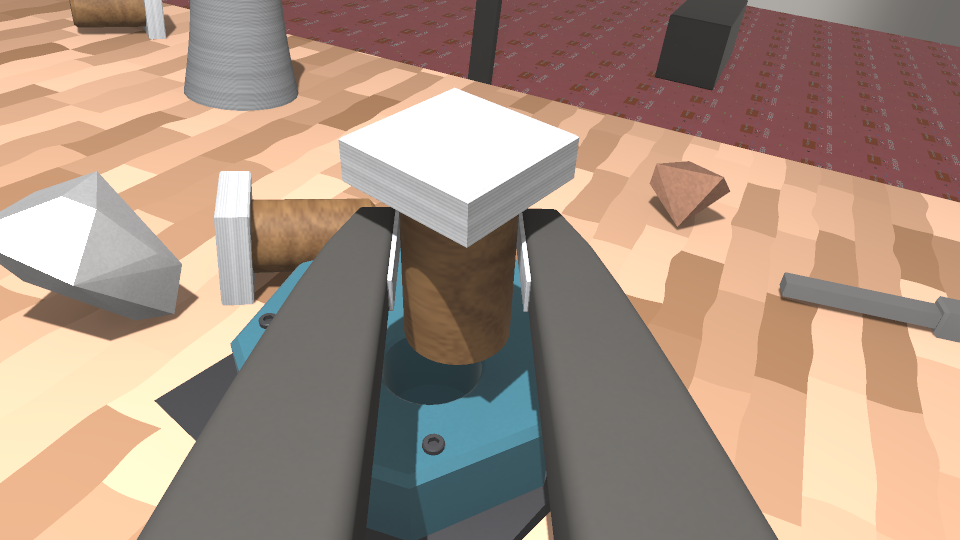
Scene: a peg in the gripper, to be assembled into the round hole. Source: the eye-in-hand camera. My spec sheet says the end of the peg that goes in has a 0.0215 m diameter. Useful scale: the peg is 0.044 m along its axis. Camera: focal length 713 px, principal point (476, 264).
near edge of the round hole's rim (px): (430, 402)
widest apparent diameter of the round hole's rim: 100 px
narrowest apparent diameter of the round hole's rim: 72 px
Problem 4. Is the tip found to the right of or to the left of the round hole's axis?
right
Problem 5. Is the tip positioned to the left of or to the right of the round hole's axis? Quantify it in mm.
5 mm right
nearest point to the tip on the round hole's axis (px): (431, 326)
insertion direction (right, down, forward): [-0.03, 0.79, 0.61]
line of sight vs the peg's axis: 47°
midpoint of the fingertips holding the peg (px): (458, 219)
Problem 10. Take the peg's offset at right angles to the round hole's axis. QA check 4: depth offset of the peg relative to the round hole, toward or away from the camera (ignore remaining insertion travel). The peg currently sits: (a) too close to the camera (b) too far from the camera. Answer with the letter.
a
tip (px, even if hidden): (457, 332)
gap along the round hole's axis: 11 mm
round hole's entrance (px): (431, 363)
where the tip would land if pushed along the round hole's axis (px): (456, 370)
